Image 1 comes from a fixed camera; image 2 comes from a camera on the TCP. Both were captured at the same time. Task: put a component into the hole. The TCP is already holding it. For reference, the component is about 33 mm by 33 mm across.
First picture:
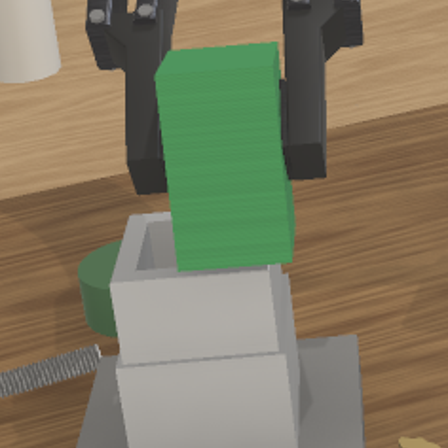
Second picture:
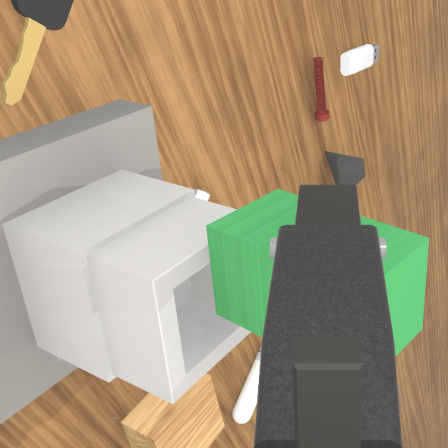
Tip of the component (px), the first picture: [239, 247]
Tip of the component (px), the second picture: [247, 250]
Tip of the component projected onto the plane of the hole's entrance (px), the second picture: [238, 247]
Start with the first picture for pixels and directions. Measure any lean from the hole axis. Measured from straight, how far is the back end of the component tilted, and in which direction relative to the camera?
6.7°, away from the camera
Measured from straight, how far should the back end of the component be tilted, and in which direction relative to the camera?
6.7°, toward the camera
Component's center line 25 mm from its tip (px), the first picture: [230, 167]
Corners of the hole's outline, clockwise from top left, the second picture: [172, 289], [241, 240], [248, 319], [185, 374]
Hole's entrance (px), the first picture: [195, 240]
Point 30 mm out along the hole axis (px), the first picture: [182, 152]
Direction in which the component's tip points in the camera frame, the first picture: [0.09, 0.97, 0.23]
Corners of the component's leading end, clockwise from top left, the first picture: [189, 233], [295, 224], [292, 262], [177, 271]
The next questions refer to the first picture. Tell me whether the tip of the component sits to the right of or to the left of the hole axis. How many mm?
12.8 mm right
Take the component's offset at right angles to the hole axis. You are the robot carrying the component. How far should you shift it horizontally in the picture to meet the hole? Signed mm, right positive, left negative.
-12.8 mm
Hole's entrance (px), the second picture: [214, 305]
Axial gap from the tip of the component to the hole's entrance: 3.8 mm
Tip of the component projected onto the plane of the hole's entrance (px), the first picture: [240, 258]
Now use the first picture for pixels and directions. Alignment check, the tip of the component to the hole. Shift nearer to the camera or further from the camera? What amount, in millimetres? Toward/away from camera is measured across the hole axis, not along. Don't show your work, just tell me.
16.6 mm further
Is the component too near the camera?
Yes
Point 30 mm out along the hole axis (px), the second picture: [290, 334]
